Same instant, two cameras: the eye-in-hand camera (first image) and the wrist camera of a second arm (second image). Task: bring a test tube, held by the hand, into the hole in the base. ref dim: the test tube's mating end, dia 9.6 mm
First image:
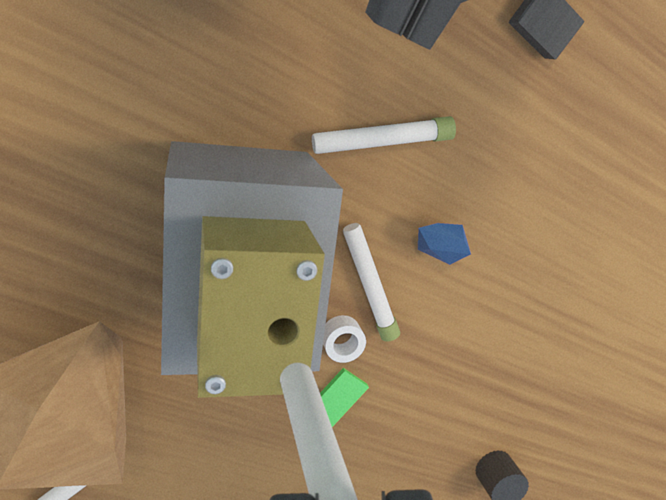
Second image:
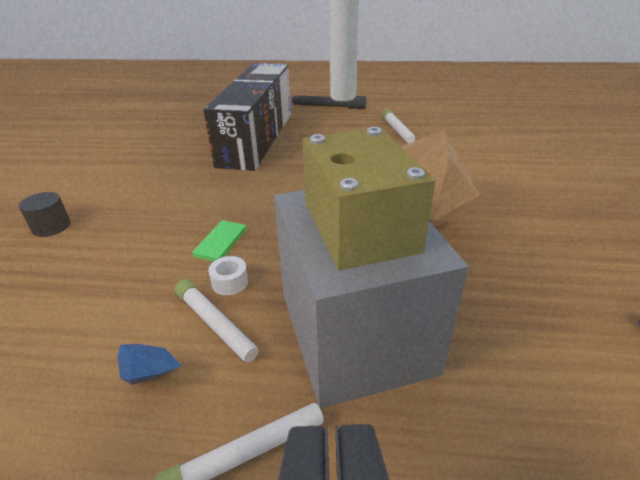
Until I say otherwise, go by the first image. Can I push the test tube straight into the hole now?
No. Shift the test tube 0.7 mm closer to the camera. Then guide it straight in.
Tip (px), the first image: [295, 375]
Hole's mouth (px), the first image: [283, 332]
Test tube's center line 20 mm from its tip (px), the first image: [308, 418]
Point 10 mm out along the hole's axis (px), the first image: [287, 347]
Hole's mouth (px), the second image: [343, 158]
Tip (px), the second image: [343, 97]
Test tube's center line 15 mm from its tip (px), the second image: [343, 54]
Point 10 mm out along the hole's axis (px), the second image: [343, 134]
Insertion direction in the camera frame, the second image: [0.02, 0.80, 0.60]
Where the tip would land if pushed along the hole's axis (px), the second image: [342, 157]
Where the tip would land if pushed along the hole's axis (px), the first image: [283, 334]
